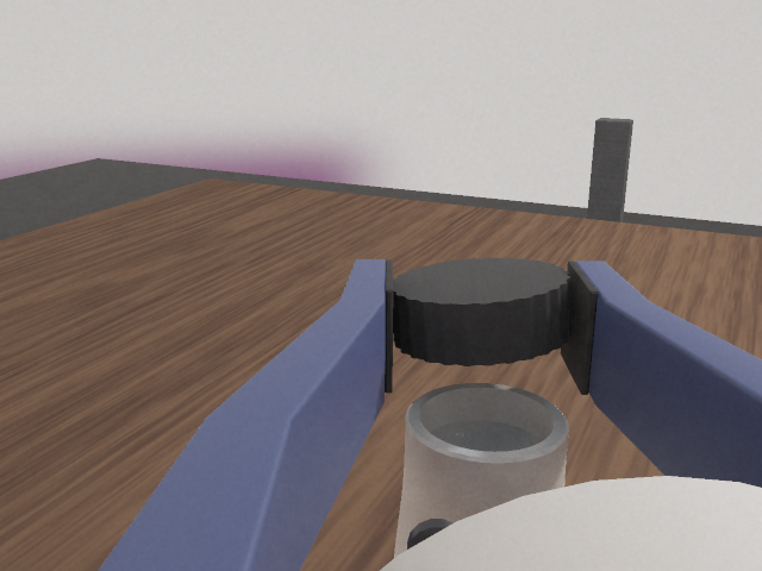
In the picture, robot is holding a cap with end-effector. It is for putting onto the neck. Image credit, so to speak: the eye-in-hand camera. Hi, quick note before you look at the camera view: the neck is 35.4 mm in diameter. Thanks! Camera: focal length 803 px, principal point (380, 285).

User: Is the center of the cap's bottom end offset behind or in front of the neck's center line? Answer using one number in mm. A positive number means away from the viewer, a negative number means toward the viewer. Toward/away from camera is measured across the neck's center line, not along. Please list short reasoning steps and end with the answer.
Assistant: Leading end at (481, 334), neck at (486, 417)
Gap along the axis ≈ 12.2 mm
Pushed straight on, it lands at (479, 381)
Its miss has a component of 34.5 px away from the viewer
Scale that way ≈ 1.99 px/mm
Offset = 34.5 / 1.99 = 17.3 mm
=> +17.3
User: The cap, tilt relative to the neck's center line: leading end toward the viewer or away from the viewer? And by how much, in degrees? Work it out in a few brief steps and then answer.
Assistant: If it were straight, the cap would be seen about 68° from end-on
It's seen about 71° from end-on
Its top leans 71 - 68 = 3° away from the viewer, so its leading end points toward the viewer
=> toward, 3 degrees
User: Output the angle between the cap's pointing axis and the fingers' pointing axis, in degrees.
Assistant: 93 degrees
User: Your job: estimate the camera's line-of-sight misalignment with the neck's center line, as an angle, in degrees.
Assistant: 62 degrees
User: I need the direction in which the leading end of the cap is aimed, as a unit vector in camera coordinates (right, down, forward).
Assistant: [0.09, 0.96, 0.25]
